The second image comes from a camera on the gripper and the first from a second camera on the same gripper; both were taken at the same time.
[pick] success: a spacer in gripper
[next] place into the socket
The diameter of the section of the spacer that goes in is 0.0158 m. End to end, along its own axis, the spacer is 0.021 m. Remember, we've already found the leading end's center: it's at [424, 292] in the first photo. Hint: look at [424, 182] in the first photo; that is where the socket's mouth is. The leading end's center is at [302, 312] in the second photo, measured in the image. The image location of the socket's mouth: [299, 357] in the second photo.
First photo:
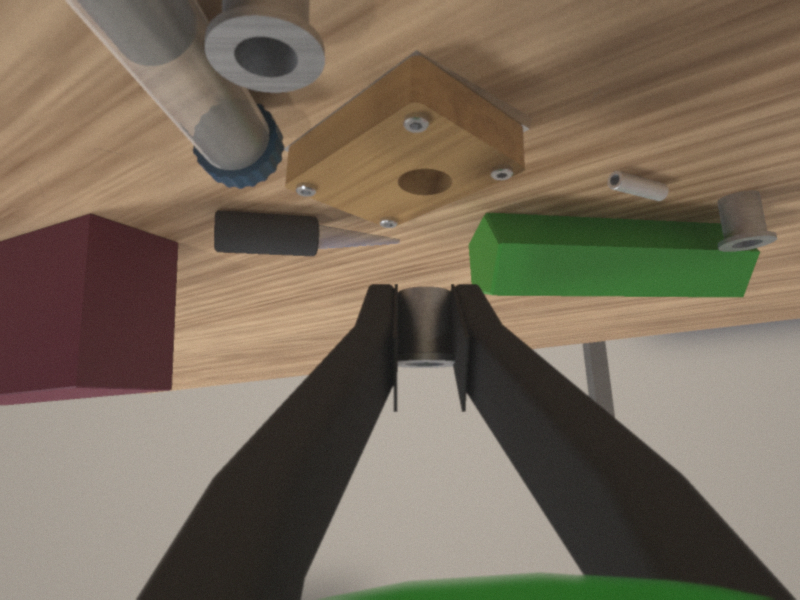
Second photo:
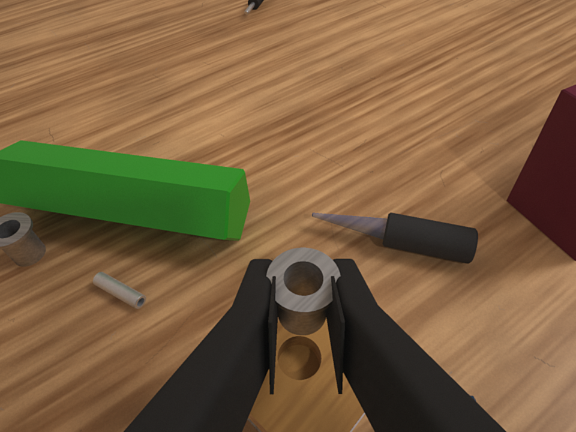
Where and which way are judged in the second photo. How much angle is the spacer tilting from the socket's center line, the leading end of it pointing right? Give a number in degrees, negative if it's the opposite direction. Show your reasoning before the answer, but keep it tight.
Leading end at [302, 312]
20 mm back along its center line: [303, 279]
If it were straight, that would be at [305, 283]
The difference has a component of 2.2 px left
At about 3.5 px/mm, that's 2.2 / 3.5 = 0.6 mm
Its tail end leans asin(0.6 / 20) = 2° that way, so its leading end points right
So: +2
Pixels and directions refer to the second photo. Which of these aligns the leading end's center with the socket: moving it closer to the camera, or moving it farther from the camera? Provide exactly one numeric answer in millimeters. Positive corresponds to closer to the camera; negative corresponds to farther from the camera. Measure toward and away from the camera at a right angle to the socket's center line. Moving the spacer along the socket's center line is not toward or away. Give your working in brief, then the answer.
The second photo: leading end at [302, 312], socket at [299, 357]
The first photo: leading end at [424, 292], socket at [424, 182]
Let g be the gap along the axis, d the offset away from the second photo's camera, and s the offset to the right in the second photo
s ≈ -0.8 mm
In the second photo it looks 13.8 mm out along the axis: 0.31 g + 0.95 d + 0.01 s = 13.8
In the first photo it looks 31.8 mm out along the axis: 0.88 g + 0.47 d - 0.08 s = 31.8
Solving: g = 34.3 mm, d = 3.4 mm
So: +3.4
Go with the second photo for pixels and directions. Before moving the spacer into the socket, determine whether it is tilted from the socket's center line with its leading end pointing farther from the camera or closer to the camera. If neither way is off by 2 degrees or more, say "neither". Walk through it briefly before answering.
Leading end at [302, 312]
20 mm back along its center line: [303, 279]
If it were straight, that would be at [305, 283]
The difference has a component of 3.4 px farther from the camera
At about 3.13 px/mm, that's 3.4 / 3.13 = 1.1 mm
Its tail end leans asin(1.1 / 20) = 3° that way, so its leading end points closer to the camera
So: Closer
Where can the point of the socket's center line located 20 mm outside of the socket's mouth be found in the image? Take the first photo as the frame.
[424, 243]
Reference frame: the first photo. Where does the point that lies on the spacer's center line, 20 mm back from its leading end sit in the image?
[425, 360]
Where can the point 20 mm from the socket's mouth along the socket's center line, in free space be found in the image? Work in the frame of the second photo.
[301, 338]
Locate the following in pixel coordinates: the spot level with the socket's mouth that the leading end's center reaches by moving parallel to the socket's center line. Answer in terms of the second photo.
[298, 349]
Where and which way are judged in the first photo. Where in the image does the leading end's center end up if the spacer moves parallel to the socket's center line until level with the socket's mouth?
[425, 187]
